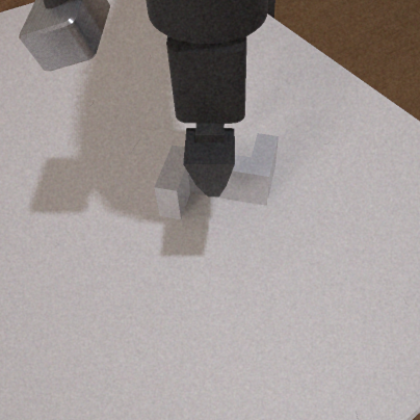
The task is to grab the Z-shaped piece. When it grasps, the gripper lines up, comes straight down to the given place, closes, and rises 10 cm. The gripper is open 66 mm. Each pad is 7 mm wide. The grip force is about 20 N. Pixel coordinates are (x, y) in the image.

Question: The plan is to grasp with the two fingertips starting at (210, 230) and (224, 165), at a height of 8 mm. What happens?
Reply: It's held firmly, and lifts cleanly.
